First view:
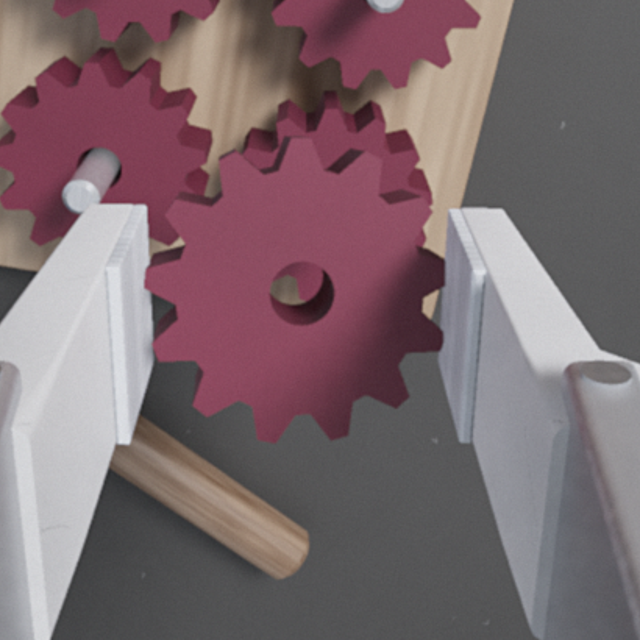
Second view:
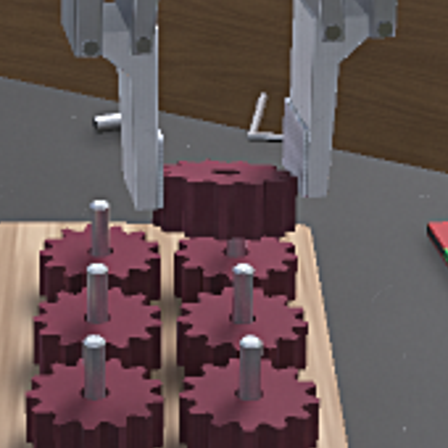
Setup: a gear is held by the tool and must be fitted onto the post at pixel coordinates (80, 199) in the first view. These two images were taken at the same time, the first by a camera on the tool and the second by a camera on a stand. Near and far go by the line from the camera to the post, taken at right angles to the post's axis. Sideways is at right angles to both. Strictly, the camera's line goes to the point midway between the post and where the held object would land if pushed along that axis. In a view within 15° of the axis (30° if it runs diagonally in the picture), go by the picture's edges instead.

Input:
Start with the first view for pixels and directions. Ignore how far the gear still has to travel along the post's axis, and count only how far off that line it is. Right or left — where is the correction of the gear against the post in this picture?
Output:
Left

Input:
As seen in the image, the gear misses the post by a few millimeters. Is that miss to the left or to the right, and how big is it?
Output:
To the right, 37 mm

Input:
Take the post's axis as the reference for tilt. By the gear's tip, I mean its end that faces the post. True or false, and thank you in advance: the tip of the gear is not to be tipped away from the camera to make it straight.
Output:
True

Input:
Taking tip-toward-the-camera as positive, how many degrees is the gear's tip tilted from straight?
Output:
-15 degrees

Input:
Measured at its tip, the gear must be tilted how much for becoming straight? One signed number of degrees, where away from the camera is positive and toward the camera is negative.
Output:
-15°
